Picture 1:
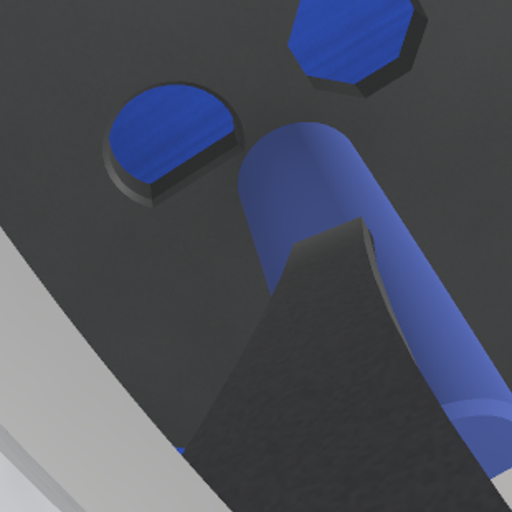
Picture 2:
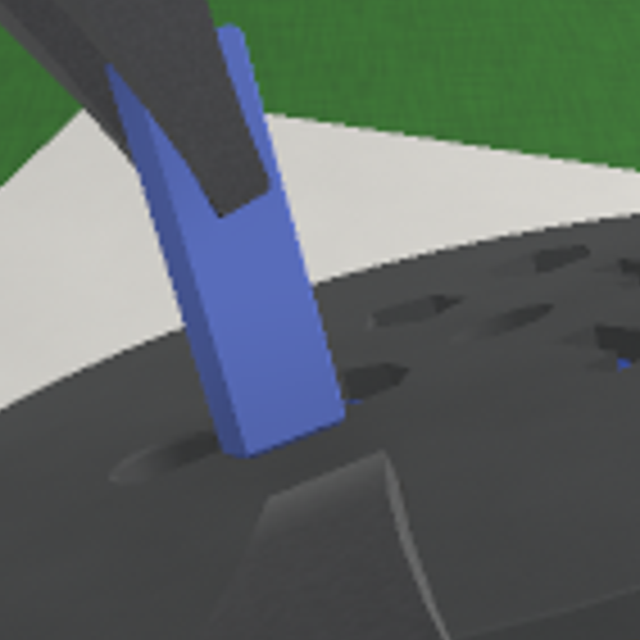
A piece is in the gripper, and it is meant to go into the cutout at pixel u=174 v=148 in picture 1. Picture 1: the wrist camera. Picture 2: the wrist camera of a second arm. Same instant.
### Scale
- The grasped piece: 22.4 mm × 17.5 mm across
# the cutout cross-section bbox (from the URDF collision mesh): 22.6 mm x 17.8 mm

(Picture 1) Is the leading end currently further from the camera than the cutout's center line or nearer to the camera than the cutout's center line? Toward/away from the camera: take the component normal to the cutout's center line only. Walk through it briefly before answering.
Picture 1: leading end at (298, 175), cutout at (174, 148)
Picture 2: leading end at (284, 436), cutout at (174, 455)
Let g be the gap along the axis, d the offset away from picture 1's camera, and s the offset to the right in picture 1
s ≈ 19.1 mm
In picture 1 it looks 8.6 mm out along the axis: 0.45 g + 0.88 d - 0.15 s = 8.6
In picture 2 it looks -2.5 mm out along the axis: 0.96 g - 0.28 d = -2.5
Solving: g = 1.0 mm, d = 12.5 mm
=> Further

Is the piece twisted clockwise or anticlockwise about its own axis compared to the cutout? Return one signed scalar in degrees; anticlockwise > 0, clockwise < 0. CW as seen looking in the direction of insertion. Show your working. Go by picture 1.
Across its leading end, its midline runs from (250, 202) to (347, 149)
Matched to the cutout, that would run from (251, 204) to (345, 146)
So it's rolled about 4° clockwise
=> -4
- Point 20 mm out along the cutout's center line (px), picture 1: (184, 209)
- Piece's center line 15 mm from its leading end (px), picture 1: (319, 220)
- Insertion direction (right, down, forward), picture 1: [-0.25, -0.48, 0.84]
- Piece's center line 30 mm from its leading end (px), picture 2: (237, 270)
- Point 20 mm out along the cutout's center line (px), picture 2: (142, 352)
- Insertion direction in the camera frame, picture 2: [0.26, 0.92, 0.28]
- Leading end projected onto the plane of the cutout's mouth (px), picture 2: (286, 441)
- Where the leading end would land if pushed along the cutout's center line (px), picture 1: (297, 173)

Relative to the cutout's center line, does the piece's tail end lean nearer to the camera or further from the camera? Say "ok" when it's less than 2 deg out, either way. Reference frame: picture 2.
ok
